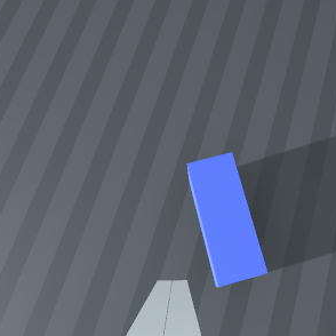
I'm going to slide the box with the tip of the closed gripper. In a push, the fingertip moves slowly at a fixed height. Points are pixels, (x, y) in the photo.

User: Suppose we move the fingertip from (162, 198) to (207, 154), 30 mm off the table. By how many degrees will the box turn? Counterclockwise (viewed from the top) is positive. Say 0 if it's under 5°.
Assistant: -26
